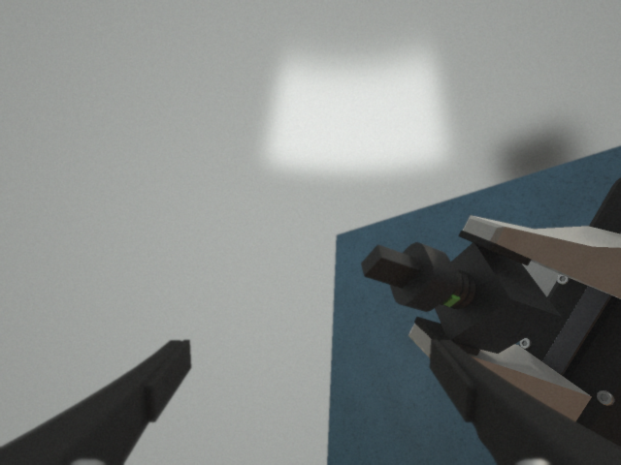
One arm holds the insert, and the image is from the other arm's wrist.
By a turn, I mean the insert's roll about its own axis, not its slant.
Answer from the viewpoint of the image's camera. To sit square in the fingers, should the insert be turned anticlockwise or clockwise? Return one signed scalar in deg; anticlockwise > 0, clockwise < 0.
27
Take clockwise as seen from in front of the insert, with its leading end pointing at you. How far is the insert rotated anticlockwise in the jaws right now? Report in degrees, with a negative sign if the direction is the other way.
-27
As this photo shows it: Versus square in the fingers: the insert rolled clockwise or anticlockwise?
clockwise
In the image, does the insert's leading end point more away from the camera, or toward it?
toward
